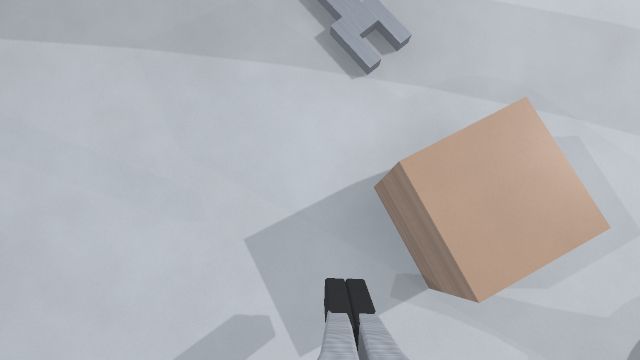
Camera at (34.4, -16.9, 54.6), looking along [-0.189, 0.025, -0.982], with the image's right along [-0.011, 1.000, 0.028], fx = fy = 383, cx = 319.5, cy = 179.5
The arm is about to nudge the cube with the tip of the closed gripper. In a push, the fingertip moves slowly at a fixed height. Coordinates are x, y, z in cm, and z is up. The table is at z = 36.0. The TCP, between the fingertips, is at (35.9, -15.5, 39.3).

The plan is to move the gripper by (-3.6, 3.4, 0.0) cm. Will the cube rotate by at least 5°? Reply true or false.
true

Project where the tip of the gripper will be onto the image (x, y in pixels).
(427, 200)
